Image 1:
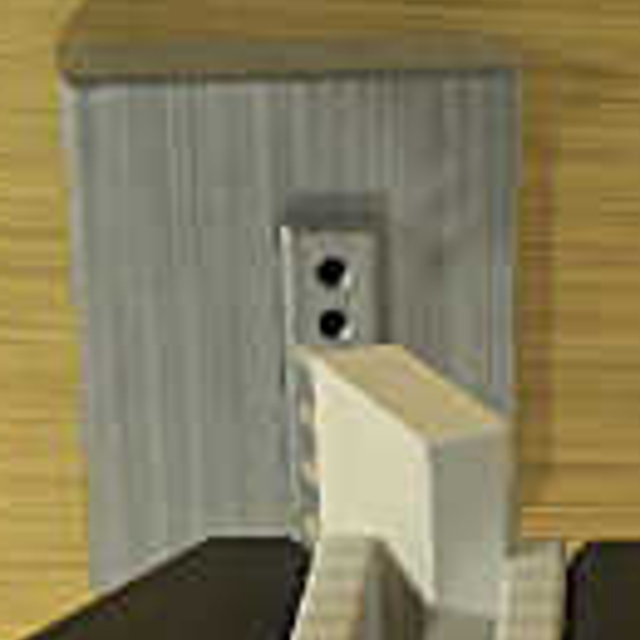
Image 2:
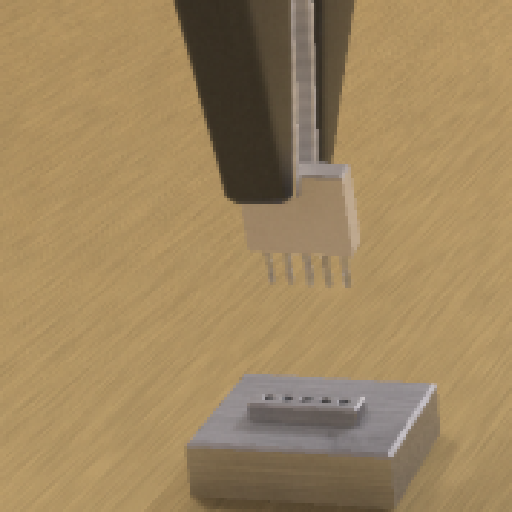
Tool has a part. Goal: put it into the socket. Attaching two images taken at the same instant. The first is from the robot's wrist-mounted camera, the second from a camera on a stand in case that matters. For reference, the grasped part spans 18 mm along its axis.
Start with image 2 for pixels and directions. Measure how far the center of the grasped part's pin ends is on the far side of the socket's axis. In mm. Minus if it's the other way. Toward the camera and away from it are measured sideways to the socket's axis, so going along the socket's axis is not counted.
2

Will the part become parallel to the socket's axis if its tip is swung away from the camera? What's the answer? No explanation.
No

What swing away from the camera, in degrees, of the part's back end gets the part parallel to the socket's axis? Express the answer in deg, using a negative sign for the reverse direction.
13
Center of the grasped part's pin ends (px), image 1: (313, 468)
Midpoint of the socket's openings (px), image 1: (334, 375)
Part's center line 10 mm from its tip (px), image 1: (397, 540)
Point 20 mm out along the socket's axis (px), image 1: (393, 522)
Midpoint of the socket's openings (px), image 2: (306, 399)
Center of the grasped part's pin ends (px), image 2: (310, 283)
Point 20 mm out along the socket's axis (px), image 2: (293, 256)
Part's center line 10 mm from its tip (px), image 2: (300, 219)
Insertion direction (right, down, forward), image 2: [0.02, 0.93, 0.37]
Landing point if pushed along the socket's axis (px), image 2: (319, 390)
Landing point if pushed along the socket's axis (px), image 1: (276, 360)

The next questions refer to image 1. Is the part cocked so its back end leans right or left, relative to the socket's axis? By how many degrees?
13 degrees right

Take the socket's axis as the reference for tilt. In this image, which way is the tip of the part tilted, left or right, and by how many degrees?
Left, 13 degrees
